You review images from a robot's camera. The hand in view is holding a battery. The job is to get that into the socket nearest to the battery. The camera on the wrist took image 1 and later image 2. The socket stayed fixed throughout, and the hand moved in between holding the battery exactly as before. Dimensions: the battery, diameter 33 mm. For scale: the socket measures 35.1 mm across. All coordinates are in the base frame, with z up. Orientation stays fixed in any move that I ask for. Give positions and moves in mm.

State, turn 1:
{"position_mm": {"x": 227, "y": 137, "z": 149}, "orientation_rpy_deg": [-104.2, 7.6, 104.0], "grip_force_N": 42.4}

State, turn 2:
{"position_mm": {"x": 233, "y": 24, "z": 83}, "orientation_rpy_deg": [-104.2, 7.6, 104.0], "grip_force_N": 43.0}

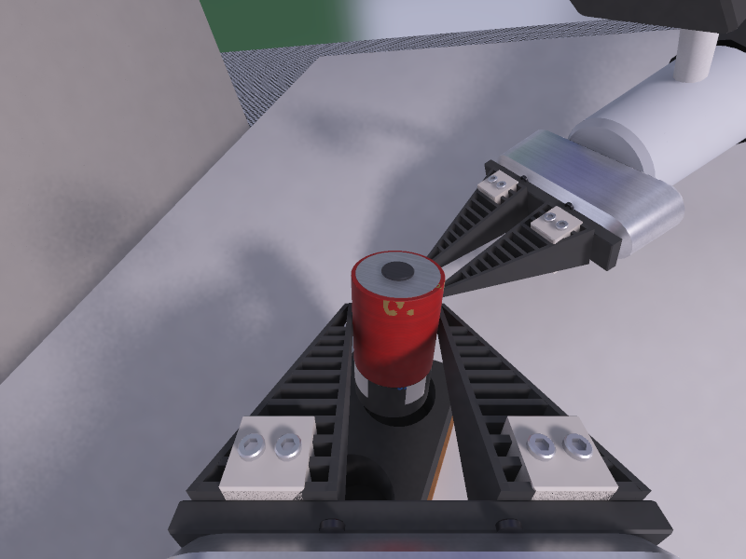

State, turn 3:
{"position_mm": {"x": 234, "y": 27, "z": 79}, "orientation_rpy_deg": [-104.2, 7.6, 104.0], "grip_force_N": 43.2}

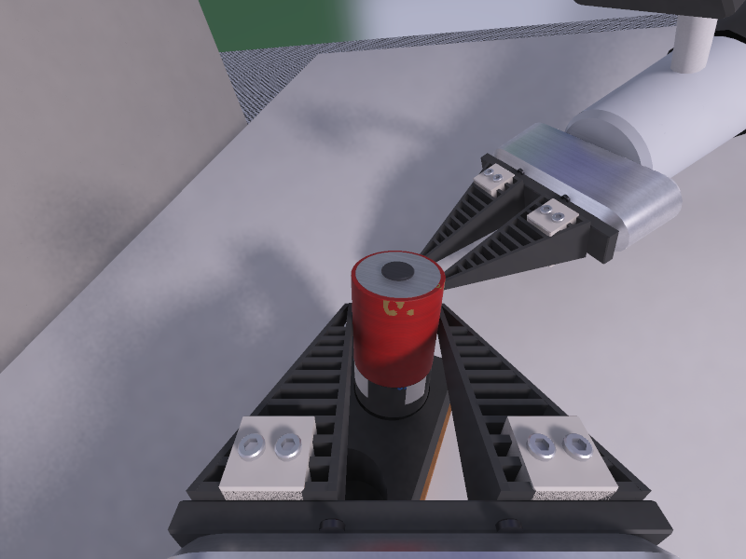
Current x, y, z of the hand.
{"x": 234, "y": 27, "z": 79}
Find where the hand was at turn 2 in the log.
{"x": 233, "y": 24, "z": 83}
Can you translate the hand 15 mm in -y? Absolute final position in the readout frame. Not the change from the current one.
{"x": 234, "y": 12, "z": 79}
